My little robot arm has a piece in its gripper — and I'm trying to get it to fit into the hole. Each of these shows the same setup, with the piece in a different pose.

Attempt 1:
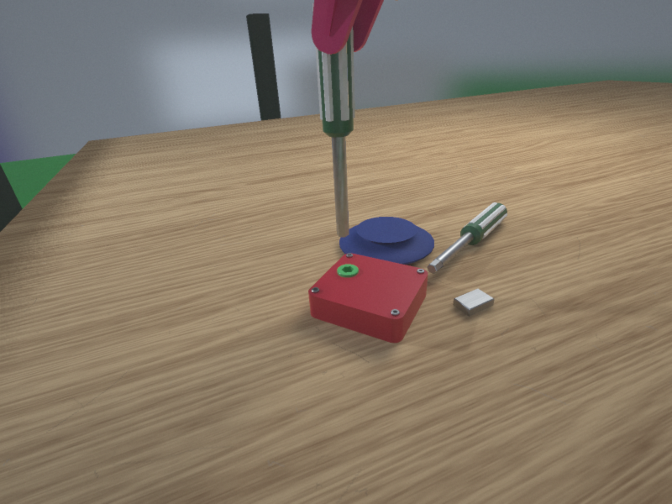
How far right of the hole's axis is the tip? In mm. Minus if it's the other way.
-2.4

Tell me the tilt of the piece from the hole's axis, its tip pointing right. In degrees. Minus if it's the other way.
0

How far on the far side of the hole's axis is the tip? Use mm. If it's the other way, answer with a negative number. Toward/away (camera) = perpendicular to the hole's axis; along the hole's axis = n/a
1.1

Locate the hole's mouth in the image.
(347, 269)

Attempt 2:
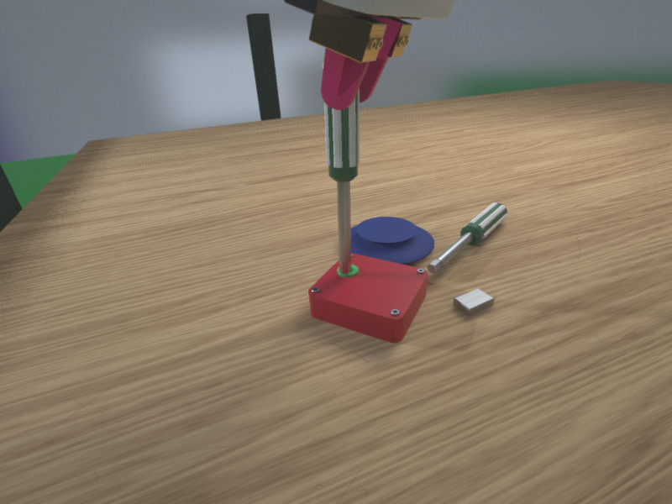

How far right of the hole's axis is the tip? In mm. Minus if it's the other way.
-1.8

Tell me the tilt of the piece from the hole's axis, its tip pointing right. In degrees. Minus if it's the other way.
-1

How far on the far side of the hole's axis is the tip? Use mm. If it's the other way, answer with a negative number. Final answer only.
-2.7

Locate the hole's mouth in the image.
(347, 269)
